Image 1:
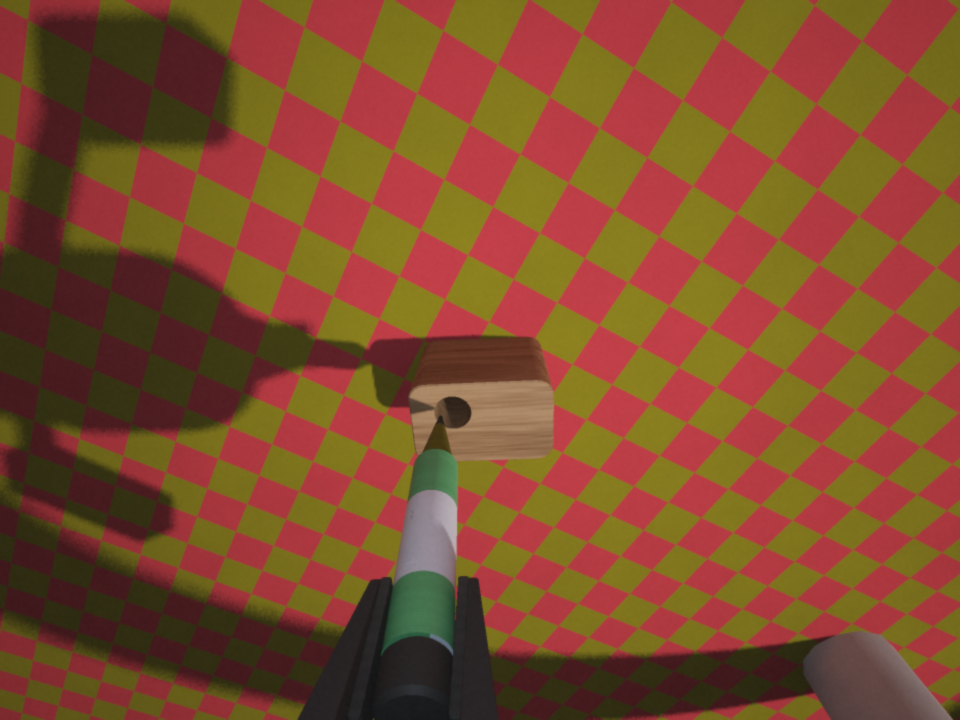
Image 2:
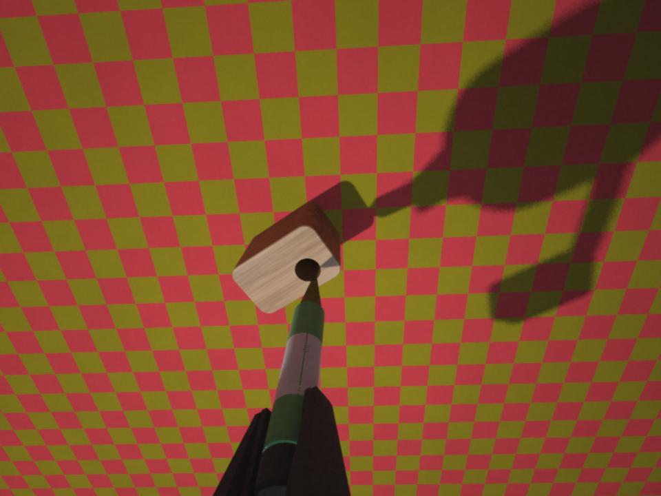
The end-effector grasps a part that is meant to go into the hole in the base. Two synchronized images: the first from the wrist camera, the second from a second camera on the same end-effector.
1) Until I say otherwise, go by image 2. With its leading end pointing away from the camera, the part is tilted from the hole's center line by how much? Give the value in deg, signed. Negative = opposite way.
-3
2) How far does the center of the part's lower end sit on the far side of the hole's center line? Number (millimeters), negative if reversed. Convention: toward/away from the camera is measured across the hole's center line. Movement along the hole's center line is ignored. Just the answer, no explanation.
-1.1
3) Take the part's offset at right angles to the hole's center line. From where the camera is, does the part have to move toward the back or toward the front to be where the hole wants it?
back
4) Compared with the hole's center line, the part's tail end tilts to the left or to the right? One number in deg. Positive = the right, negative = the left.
-1
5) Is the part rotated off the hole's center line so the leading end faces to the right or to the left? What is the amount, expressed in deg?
1 deg right
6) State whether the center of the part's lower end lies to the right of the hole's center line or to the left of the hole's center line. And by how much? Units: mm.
4.5 mm right
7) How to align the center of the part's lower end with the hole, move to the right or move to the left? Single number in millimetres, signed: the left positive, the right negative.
4.5
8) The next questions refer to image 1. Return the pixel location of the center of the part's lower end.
x=440, y=416
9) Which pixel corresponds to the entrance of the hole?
x=452, y=412
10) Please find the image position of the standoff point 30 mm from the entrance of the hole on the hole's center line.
x=446, y=458
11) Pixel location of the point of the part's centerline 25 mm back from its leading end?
x=437, y=453
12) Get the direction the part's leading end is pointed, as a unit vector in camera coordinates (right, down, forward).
[-0.03, -0.37, 0.93]
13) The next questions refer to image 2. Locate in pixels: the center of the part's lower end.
x=315, y=275
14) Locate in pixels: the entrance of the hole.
x=307, y=270
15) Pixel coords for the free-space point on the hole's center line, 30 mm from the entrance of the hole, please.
x=302, y=299
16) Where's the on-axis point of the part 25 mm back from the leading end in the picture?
x=311, y=303
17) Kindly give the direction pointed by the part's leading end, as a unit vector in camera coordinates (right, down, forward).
[0.04, -0.45, 0.89]
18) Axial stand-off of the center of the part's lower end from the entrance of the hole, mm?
6.6 mm
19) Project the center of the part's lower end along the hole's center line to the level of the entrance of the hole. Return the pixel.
x=316, y=269
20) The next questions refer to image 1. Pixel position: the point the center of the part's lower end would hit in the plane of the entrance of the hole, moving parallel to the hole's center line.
x=442, y=408
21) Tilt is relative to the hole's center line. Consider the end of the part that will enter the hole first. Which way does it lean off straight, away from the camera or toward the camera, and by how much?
Away from the camera, 2°
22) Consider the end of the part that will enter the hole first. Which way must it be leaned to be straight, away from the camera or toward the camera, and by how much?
Toward the camera, 2°
